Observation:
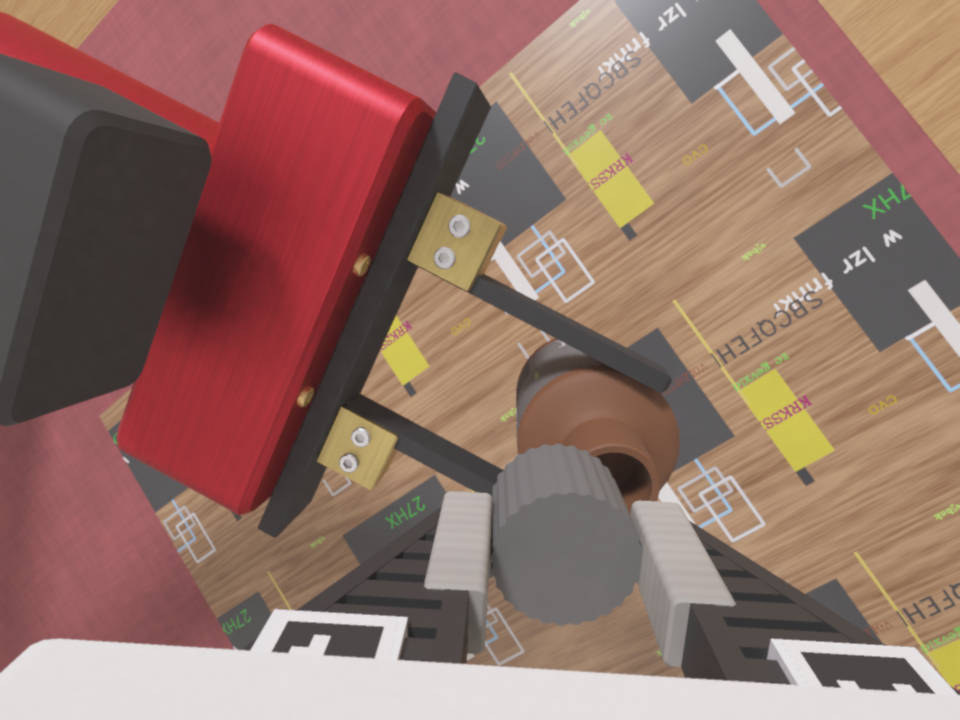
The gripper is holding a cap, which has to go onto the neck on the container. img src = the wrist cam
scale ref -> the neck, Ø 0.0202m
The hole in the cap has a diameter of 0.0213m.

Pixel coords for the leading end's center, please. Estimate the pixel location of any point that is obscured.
[554, 502]
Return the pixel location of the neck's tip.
[612, 488]
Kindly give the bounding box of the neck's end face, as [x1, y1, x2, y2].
[567, 446, 658, 527]
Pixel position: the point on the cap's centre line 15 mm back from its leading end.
[563, 546]
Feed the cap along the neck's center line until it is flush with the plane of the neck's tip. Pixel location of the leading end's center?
[551, 482]
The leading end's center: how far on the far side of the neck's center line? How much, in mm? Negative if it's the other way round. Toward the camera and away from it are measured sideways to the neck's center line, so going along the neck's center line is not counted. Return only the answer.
-4.4
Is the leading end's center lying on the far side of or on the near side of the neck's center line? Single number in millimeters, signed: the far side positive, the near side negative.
-4.4
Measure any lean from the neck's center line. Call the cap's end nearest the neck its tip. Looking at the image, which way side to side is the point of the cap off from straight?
Left
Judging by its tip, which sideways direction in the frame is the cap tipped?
Left
